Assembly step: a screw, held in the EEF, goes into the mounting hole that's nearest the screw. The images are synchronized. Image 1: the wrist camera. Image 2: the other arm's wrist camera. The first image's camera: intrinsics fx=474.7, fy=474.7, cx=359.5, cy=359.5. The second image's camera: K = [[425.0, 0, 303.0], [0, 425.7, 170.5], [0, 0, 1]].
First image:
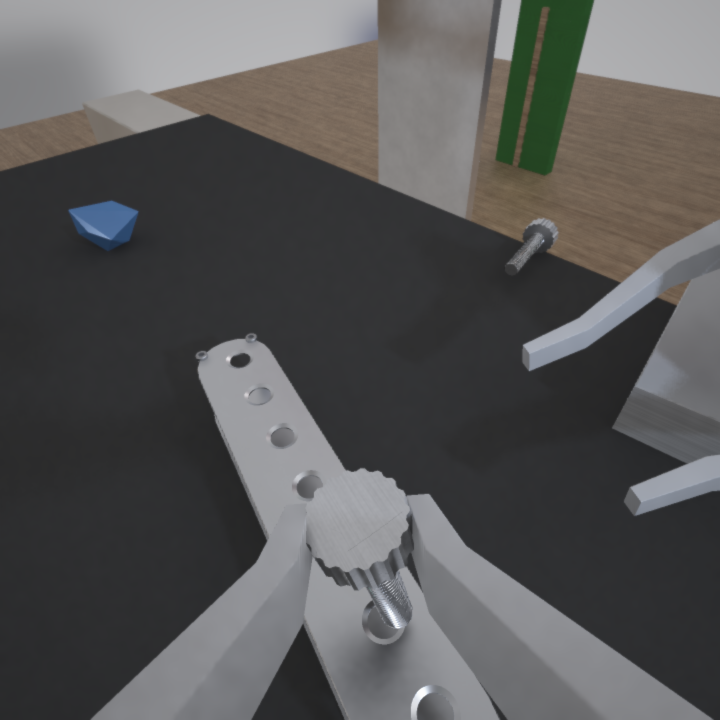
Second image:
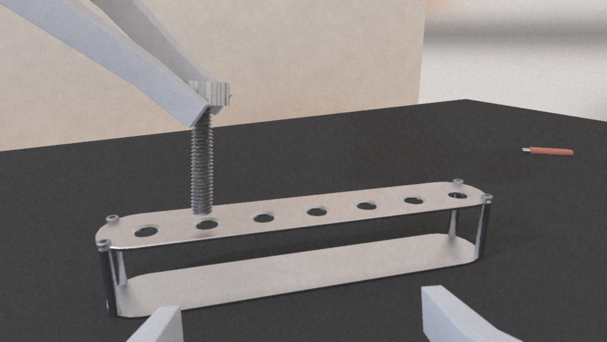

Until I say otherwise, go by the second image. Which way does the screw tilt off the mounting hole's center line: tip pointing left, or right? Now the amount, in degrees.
4.9° left

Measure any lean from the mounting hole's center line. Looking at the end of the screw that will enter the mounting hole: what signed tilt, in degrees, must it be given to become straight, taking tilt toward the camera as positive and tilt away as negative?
-8.8°

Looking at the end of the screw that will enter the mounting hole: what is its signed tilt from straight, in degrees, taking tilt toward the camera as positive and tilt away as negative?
8.8°

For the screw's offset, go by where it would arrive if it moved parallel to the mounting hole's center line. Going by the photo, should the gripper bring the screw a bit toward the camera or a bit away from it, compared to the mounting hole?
A bit away from the camera, 4 mm.

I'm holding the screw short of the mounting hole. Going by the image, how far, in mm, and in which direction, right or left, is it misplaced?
2 mm, left
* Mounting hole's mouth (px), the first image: [383, 619]
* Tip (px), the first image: [397, 611]
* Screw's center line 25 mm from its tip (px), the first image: [382, 579]
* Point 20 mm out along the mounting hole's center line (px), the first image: [383, 595]
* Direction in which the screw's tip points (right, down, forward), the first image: [0.21, 0.71, 0.68]
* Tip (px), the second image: [201, 213]
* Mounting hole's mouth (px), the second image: [206, 223]
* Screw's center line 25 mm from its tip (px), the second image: [202, 160]
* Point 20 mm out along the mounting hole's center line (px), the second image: [203, 184]
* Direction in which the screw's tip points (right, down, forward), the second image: [-0.04, 0.99, 0.15]
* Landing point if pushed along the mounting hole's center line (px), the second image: [203, 226]
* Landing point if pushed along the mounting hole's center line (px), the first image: [396, 619]

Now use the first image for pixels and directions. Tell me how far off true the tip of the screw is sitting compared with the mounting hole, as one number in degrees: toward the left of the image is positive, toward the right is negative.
-10.0°
